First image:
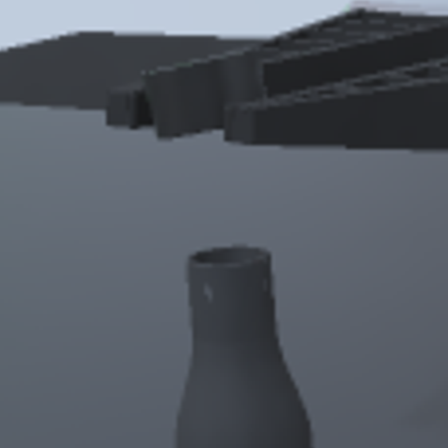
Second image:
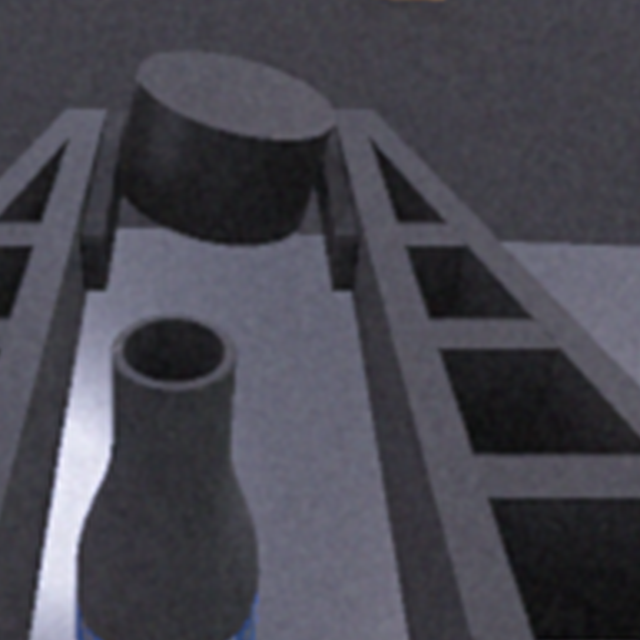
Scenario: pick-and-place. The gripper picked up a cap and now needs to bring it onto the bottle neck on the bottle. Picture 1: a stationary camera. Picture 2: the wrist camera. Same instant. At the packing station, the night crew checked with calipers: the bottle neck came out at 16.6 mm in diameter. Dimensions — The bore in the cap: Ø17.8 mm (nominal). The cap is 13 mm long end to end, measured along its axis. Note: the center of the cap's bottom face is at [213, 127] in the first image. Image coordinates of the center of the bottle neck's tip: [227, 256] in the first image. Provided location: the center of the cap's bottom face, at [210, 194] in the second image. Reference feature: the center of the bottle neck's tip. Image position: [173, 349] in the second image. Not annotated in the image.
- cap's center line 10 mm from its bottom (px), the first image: [202, 78]
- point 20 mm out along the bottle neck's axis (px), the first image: [219, 156]
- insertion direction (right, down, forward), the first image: [0.10, 0.98, 0.14]
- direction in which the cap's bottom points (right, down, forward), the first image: [0.22, 0.97, 0.00]
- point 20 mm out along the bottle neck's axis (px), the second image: [177, 215]
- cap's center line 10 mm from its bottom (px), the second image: [230, 118]
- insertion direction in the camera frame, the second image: [-0.04, 0.92, 0.39]
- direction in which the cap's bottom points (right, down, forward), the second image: [-0.23, 0.90, 0.38]
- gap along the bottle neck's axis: 25 mm
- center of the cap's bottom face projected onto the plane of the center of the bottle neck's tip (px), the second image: [202, 366]
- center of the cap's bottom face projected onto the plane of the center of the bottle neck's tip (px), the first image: [224, 250]

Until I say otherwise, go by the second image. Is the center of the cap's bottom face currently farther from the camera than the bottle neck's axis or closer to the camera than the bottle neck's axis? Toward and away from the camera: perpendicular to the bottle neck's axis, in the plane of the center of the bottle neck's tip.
closer

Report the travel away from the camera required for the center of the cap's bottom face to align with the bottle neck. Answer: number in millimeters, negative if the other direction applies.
3

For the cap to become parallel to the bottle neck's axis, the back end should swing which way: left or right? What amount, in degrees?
10.9 degrees left

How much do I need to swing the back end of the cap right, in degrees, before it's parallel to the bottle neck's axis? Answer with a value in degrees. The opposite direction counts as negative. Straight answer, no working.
-10.9

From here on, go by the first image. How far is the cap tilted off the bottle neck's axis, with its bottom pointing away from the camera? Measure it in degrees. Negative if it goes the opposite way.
-7.5

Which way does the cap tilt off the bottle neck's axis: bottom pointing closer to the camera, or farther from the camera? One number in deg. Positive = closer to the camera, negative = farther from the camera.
7.5
